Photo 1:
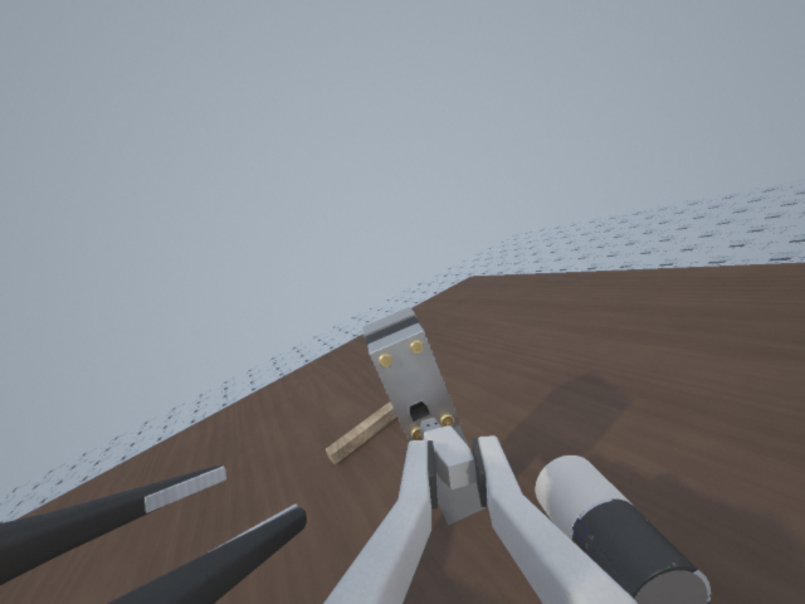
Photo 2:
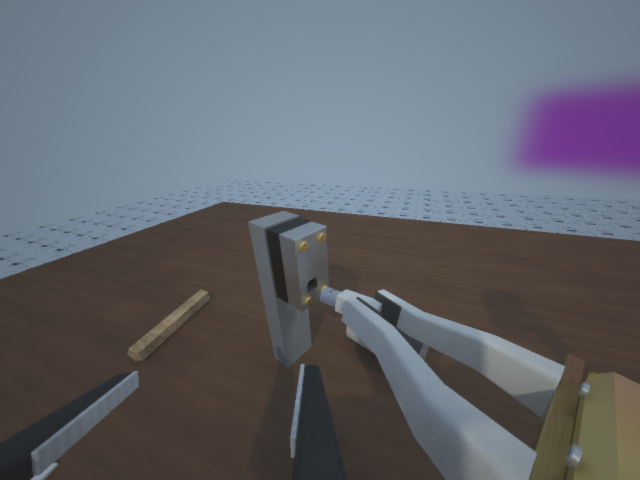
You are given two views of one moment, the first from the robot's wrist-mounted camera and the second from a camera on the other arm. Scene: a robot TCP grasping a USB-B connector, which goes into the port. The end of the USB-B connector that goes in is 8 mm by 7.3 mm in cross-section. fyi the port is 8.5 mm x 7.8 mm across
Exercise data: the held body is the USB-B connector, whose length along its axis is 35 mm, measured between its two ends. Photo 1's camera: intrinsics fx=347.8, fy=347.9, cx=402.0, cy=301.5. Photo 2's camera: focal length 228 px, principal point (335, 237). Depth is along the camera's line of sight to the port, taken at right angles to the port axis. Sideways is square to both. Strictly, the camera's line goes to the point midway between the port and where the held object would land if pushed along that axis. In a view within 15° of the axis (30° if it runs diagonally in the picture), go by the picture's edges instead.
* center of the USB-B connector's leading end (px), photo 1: (428, 426)
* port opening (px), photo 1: (418, 410)
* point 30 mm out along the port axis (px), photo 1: (433, 450)
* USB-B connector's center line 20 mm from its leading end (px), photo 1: (445, 450)
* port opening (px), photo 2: (312, 284)
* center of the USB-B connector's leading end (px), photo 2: (323, 293)
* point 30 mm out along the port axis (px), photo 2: (350, 305)
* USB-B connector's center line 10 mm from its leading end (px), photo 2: (337, 298)
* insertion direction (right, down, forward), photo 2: [-0.77, -0.25, 0.59]
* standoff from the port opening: 8.4 mm
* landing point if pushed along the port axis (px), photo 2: (314, 288)
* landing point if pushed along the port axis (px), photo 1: (424, 416)
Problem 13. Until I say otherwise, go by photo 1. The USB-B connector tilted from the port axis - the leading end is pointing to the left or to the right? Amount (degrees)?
8° left
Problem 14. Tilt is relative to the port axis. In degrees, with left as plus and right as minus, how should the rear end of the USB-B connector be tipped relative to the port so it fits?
+8°
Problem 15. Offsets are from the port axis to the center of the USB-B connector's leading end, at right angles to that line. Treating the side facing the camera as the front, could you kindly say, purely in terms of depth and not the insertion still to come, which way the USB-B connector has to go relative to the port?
Toward the front
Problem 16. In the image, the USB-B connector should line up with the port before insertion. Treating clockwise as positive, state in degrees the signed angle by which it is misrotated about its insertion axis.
+15°
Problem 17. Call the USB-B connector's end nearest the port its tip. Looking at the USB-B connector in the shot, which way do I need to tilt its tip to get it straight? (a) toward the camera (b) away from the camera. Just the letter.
a
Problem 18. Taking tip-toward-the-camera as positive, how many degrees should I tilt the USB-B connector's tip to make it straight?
2 degrees
